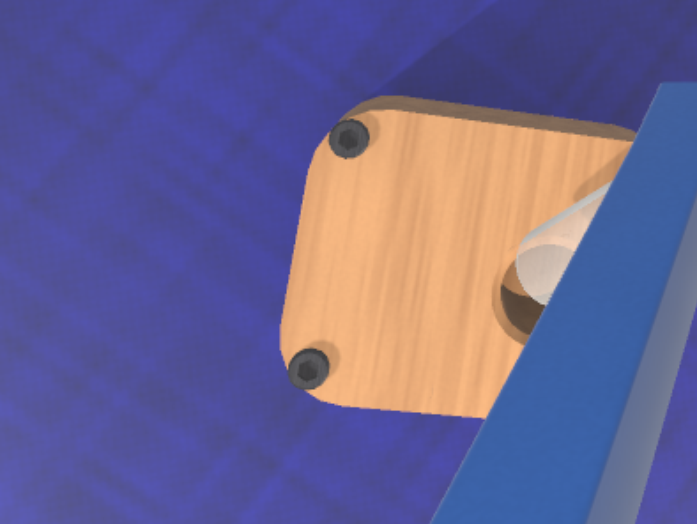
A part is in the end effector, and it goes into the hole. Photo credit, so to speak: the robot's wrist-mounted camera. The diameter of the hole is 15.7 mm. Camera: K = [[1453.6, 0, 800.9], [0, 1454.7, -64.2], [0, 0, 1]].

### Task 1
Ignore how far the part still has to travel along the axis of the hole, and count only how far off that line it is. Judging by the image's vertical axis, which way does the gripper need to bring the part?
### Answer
Down
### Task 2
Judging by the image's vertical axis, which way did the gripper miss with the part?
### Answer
Up
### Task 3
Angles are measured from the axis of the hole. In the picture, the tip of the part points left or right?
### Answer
left
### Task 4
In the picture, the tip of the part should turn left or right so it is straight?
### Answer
right
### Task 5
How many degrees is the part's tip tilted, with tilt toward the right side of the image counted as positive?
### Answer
-21°
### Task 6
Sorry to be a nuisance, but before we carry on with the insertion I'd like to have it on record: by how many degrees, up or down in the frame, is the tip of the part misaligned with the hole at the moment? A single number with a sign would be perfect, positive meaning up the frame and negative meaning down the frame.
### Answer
-22°
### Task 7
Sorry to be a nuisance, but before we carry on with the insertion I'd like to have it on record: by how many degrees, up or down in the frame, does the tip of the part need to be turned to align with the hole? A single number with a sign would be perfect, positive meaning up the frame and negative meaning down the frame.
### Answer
+22°
